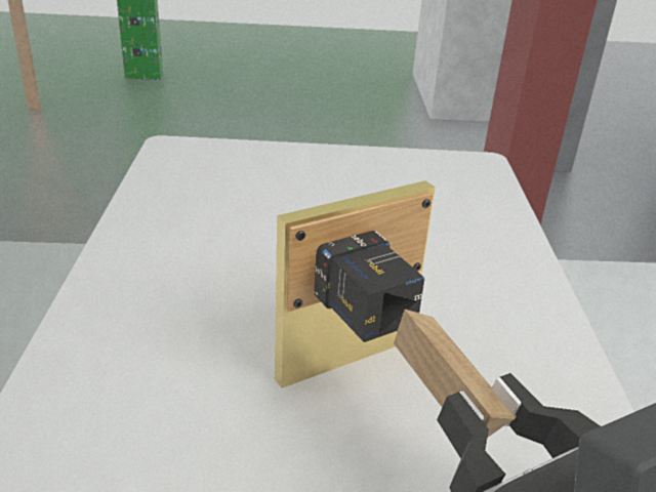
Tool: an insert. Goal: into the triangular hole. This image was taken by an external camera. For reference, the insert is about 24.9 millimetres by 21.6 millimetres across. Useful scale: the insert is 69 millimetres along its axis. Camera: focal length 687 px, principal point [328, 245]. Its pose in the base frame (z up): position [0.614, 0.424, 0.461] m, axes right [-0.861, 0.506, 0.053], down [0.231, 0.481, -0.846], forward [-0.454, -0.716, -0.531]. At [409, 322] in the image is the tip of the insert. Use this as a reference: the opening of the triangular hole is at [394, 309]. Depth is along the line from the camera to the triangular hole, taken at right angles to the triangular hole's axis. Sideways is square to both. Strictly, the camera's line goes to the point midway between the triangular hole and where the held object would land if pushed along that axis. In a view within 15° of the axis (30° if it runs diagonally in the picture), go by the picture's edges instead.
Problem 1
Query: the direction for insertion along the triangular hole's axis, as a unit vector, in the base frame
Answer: [0.00, -1.00, 0.00]
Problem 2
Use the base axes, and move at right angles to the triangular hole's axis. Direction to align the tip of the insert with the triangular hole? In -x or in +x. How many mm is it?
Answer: +x, 1.1 mm
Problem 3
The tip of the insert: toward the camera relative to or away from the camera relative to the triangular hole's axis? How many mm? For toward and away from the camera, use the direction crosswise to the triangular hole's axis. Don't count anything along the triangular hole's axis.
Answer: away, 0.8 mm
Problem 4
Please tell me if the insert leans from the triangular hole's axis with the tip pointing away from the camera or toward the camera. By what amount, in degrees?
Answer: toward, 6.5°
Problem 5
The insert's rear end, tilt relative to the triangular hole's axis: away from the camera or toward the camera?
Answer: away
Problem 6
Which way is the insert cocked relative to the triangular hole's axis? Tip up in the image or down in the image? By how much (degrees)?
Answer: up, 6.9°
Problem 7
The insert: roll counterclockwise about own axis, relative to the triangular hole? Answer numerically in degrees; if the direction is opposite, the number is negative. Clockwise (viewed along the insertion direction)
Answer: -2.3
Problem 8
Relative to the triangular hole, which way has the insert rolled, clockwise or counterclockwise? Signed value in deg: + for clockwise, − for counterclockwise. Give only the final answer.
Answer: 2.3
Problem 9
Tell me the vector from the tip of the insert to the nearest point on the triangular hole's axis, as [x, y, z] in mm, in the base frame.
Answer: [1.1, 0.0, 0.1]
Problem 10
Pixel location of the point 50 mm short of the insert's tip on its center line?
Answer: [468, 396]
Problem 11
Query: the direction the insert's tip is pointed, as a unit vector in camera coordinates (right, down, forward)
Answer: [-0.47, -0.62, 0.63]
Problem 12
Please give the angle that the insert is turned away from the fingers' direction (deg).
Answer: 0.0°
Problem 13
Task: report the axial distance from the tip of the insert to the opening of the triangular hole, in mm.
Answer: 11.9 mm
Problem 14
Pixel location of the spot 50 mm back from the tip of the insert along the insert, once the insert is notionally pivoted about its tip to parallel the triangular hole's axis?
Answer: [474, 383]
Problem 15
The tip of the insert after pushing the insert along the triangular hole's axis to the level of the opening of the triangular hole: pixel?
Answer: [395, 309]
